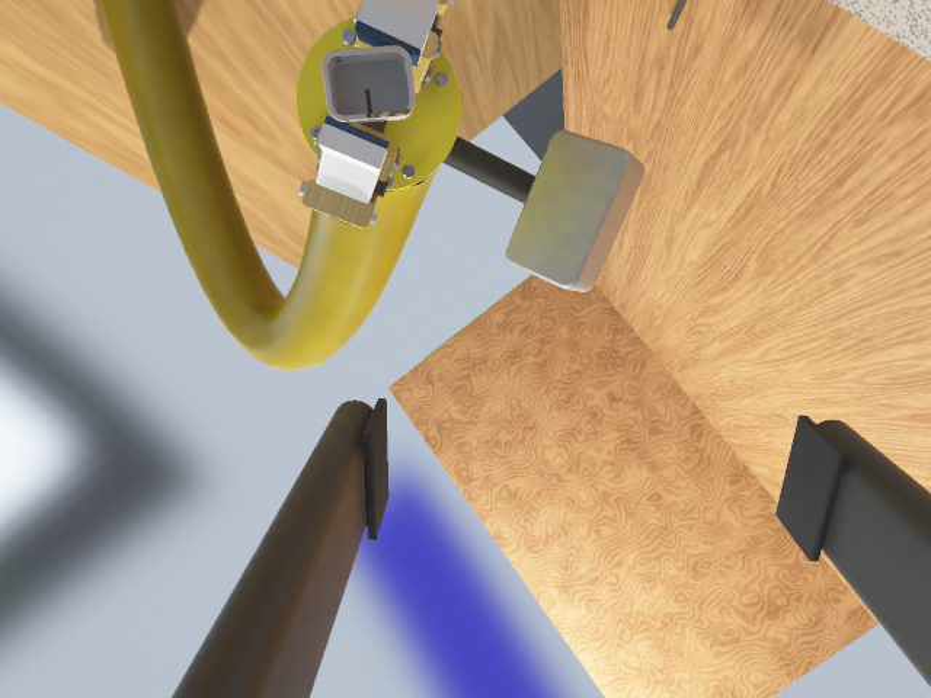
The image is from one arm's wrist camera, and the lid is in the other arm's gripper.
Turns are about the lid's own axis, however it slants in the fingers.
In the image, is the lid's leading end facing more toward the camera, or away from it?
toward
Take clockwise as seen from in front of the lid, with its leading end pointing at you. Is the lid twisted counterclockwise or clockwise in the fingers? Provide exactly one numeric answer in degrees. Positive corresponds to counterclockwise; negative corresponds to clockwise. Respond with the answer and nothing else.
27
